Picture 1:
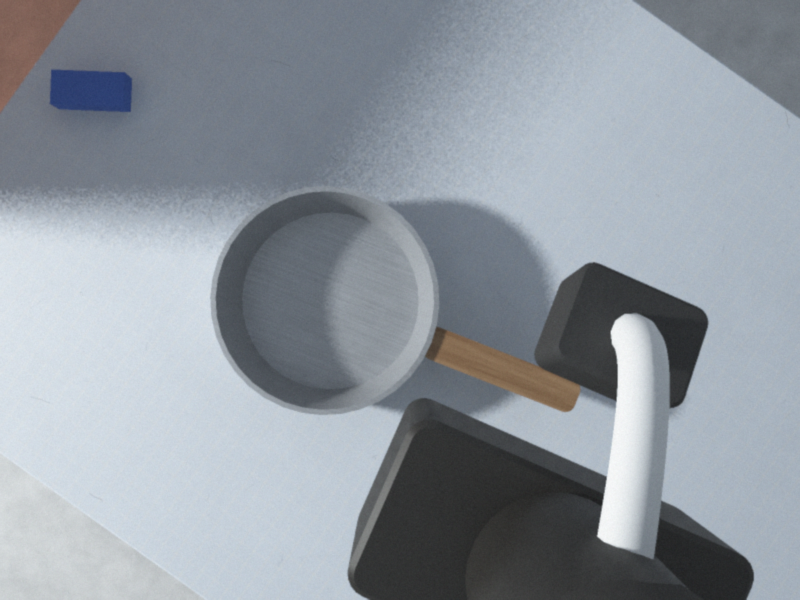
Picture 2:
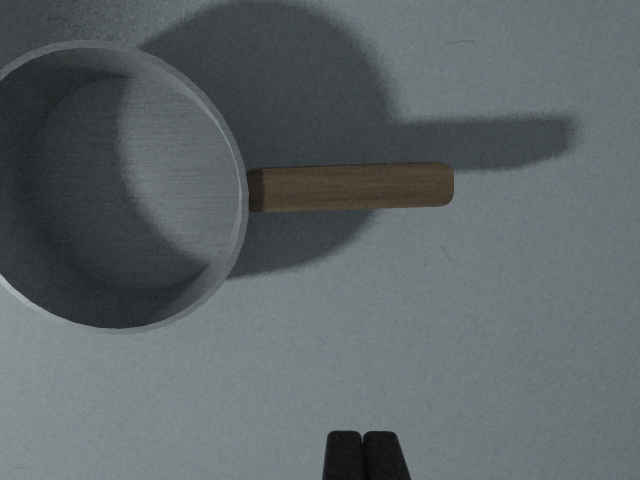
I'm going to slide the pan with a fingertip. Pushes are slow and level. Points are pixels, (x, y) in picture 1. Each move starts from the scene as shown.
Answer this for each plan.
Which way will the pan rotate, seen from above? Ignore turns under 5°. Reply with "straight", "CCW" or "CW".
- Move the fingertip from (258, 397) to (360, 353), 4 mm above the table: CCW
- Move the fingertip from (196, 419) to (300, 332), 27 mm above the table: straight
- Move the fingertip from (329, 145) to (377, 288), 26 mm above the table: CW
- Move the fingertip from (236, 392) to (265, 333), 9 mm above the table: CW
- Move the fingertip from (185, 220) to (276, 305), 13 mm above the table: CCW
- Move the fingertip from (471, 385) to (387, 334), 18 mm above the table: straight
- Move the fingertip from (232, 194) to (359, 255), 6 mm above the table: CW
